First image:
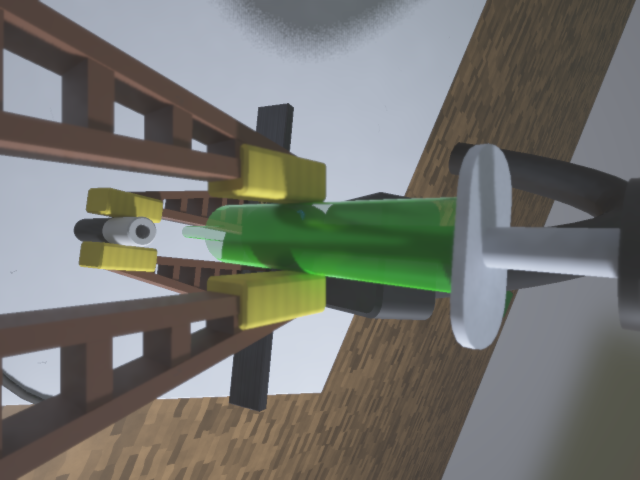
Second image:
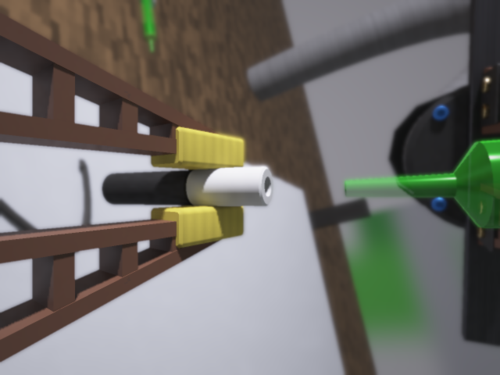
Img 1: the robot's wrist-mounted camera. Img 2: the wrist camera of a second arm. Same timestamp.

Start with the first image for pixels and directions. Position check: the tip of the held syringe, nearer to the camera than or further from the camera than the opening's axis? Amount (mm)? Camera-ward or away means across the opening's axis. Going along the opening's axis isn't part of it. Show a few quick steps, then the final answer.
The first image: leading end at (187, 231), opening at (142, 231)
The second image: leading end at (345, 188), opening at (267, 186)
Let g be the gap along the axis, d the offset away from the first image's camera, and s the offset downward in the first image
s ≈ -0.1 mm
In the first image it looks 10.1 mm out along the axis: 0.42 g + 0.91 d = 10.1
In the second image it looks 12.8 mm out along the axis: 0.94 g - 0.34 d - 0.04 s = 12.8
Solving: g = 15.1 mm, d = 4.1 mm
So: further, 4.1 mm
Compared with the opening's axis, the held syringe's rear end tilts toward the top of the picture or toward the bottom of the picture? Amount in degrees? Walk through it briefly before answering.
Leading end at (187, 231)
50 mm back along its center line: (342, 239)
If it were straight, that would be at (348, 234)
The difference has a component of 4.8 px toward the bottom of the picture
At about 6.09 px/mm, that's 4.8 / 6.09 = 0.8 mm
Its rear end leans asin(0.8 / 50) = 1° that way, so its leading end points toward the top of the picture
So: down, 1°
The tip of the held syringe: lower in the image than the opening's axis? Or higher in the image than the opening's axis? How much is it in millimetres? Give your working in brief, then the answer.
Leading end at (187, 231), opening at (142, 231)
Gap along the axis ≈ 15.1 mm
Pushed straight in, it lands at (157, 231)
Its miss has a component of 0.5 px toward the top of the picture
Scale that way ≈ 3.72 px/mm
Offset = 0.5 / 3.72 = 0.1 mm
So: higher, 0.1 mm
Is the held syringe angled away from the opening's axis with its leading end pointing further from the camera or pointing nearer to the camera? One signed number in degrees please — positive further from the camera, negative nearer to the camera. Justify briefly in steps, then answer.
If it were straight, the held syringe would be seen about 30° from end-on
It's seen about 29° from end-on
Its rear end leans 30 - 29 = 1° nearer to the camera, so its leading end points further from the camera
So: 1
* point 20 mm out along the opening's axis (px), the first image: (182, 232)
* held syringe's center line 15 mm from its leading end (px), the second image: (450, 185)
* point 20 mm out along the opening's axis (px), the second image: (377, 184)
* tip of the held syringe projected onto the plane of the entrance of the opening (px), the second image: (260, 189)
